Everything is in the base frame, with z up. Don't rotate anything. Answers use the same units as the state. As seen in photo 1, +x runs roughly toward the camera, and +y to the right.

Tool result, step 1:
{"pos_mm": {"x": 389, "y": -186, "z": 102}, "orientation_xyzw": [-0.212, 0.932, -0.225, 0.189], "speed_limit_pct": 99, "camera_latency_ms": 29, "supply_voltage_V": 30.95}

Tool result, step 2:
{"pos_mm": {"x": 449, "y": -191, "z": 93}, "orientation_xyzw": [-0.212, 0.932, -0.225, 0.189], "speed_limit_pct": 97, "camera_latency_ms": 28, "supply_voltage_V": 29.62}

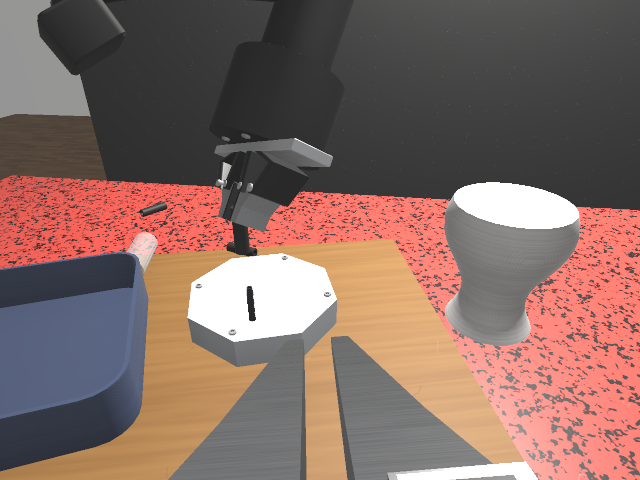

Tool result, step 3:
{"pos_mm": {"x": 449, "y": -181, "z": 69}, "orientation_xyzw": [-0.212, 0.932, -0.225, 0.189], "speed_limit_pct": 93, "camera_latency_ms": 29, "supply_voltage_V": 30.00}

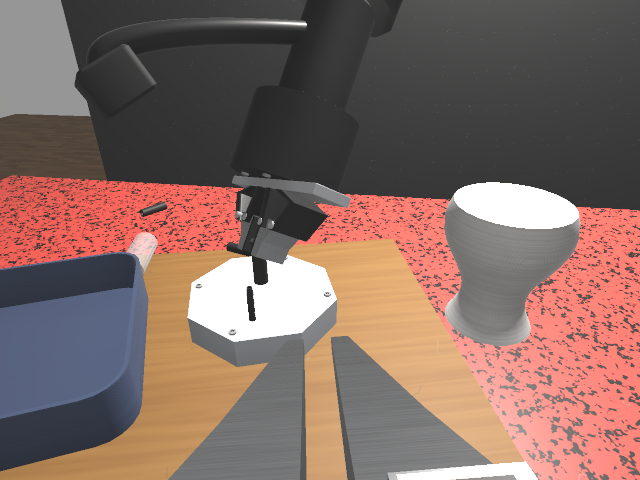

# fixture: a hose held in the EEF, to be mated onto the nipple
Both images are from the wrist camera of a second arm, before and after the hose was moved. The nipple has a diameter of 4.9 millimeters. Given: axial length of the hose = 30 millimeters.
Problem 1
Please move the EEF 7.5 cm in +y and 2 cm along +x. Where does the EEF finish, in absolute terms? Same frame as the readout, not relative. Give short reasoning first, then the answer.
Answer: Now at {"x": 449, "y": -181, "z": 69}
Move by {"x": 20, "y": 75, "z": 0}
x: 449 + 20 = 469
y: -181 + 75 = -106
z: 69 + 0 = 69
So: {"x": 469, "y": -106, "z": 69}

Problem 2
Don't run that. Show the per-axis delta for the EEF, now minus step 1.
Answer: {"x": 60, "y": 5, "z": -33}
